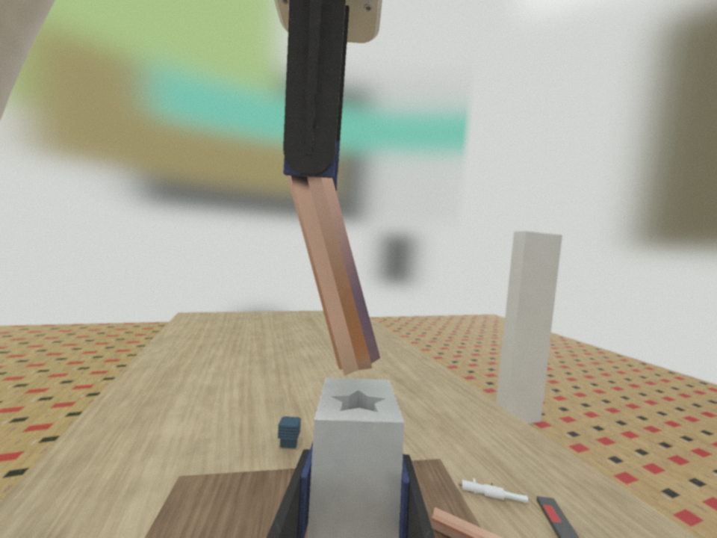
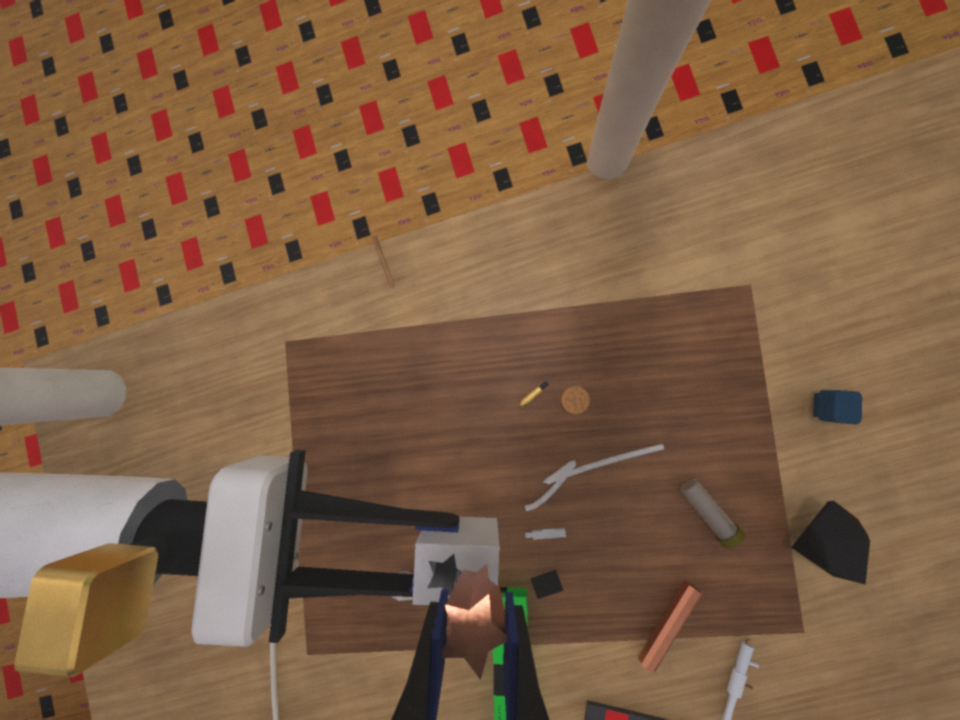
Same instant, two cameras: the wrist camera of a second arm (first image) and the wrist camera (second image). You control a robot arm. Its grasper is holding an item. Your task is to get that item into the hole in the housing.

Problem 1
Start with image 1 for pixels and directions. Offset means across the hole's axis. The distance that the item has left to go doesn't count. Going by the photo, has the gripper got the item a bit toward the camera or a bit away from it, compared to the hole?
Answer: A bit away from the camera, 18 mm.

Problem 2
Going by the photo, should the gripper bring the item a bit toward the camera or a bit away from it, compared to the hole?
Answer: A bit toward the camera, 18 mm.

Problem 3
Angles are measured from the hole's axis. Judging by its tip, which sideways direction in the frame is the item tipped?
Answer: Right

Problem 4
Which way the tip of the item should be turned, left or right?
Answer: It should be turned to the left.
